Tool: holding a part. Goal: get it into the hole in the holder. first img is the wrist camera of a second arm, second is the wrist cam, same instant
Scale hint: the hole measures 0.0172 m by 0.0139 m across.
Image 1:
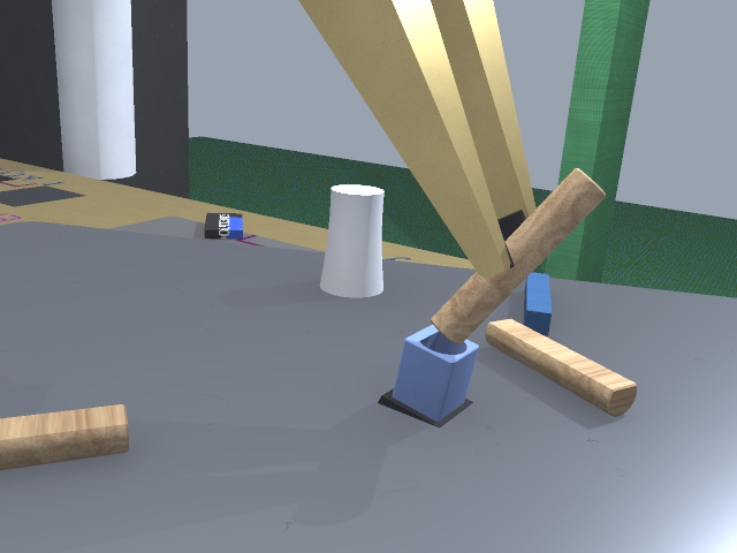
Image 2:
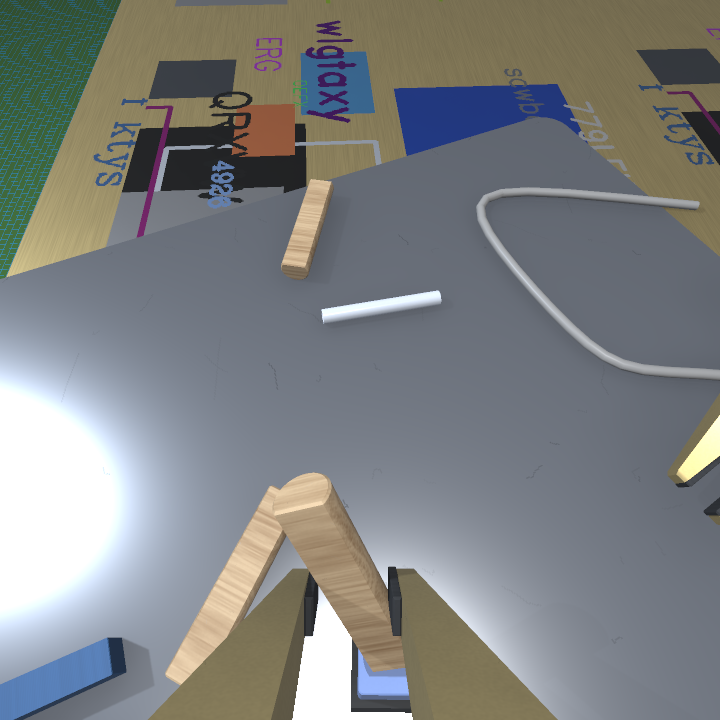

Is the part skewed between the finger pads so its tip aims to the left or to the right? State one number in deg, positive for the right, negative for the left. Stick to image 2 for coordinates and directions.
21

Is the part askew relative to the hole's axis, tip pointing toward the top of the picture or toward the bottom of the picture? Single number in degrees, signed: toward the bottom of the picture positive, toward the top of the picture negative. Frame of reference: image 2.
22

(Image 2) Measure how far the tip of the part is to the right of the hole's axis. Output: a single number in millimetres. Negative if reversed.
0.5

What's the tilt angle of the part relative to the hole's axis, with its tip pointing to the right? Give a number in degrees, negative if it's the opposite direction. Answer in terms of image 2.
21

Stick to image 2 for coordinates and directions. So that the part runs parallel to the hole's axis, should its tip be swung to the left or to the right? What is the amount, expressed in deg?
left, 21°

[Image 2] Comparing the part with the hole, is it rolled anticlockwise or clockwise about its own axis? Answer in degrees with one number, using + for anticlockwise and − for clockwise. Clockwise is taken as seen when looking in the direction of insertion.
1
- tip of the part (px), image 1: [443, 330]
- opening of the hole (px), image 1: [442, 342]
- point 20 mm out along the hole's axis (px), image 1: [455, 289]
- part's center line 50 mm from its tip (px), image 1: [548, 222]
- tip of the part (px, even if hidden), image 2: [393, 655]
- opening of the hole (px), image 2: [390, 655]
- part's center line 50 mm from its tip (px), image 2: [330, 545]
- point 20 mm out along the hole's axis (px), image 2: [395, 645]
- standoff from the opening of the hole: 4.7 mm
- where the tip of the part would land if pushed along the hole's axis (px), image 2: [392, 657]
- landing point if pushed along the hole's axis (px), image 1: [440, 341]
